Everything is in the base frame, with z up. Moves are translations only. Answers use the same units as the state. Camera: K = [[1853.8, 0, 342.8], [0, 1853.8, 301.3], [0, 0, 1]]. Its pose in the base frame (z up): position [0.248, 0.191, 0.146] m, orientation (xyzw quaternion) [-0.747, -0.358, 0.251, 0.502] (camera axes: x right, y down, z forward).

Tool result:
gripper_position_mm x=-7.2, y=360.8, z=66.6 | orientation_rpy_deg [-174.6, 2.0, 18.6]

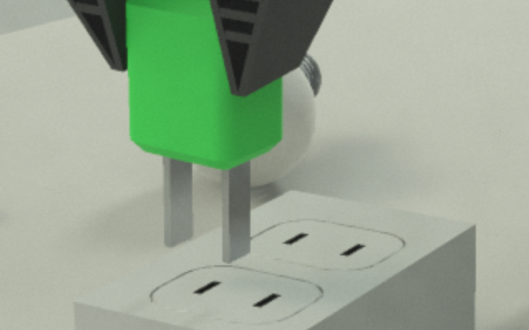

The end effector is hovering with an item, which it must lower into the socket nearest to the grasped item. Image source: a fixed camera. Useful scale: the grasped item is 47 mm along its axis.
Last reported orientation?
[-174.6, 2.0, 18.6]

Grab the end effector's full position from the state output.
x=-7.2, y=360.8, z=66.6
